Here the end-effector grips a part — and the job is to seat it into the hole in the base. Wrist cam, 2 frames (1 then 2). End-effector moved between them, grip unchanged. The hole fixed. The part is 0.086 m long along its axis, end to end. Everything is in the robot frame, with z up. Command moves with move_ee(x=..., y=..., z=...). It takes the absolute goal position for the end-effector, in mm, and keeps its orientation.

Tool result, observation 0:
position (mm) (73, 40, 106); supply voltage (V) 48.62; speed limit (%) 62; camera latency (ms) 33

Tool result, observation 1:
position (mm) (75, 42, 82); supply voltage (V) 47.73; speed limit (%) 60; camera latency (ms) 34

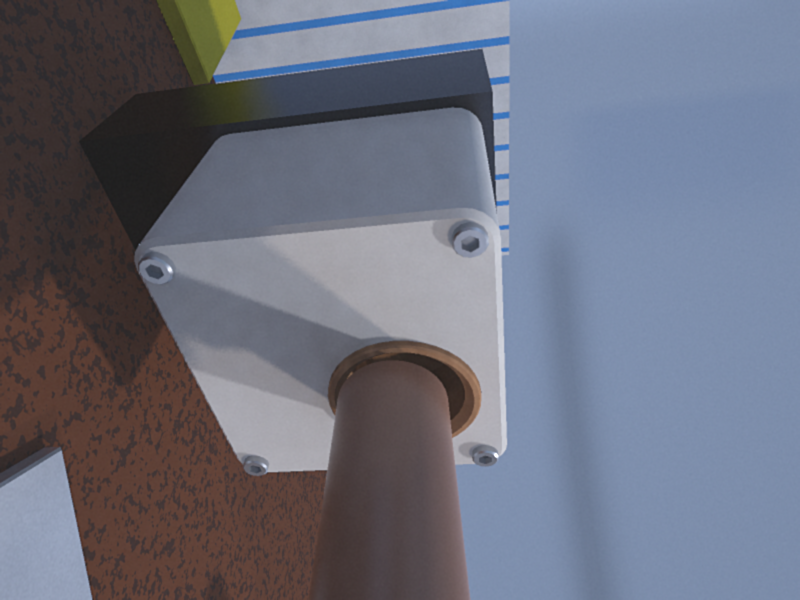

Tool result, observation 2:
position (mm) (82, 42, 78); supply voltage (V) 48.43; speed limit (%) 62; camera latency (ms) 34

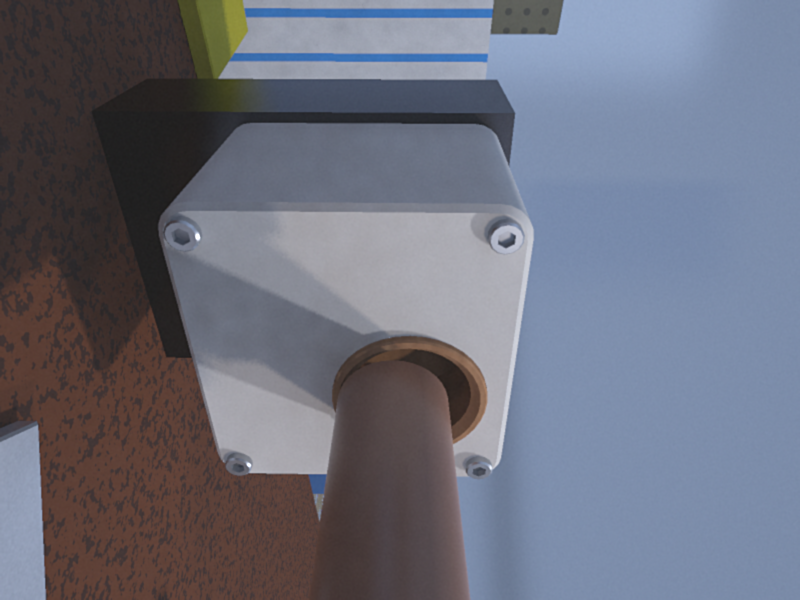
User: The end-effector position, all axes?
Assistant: (82, 42, 78)
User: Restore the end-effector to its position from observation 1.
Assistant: move_ee(x=75, y=42, z=82)
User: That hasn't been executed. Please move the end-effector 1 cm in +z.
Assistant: move_ee(x=82, y=42, z=88)
